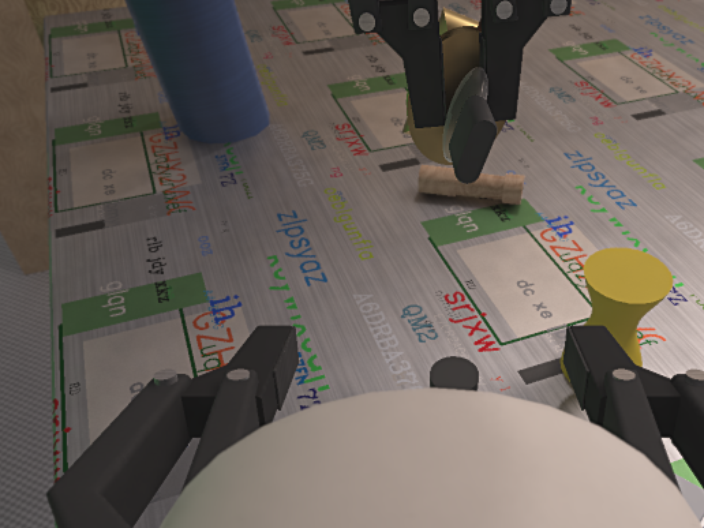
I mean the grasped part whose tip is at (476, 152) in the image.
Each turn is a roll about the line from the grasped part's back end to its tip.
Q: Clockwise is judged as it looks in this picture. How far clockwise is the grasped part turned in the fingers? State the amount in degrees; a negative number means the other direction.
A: 24
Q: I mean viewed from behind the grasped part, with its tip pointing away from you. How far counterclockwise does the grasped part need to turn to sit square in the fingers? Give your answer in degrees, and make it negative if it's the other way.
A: -24
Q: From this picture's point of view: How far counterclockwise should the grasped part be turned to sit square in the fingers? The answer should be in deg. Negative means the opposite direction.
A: 24
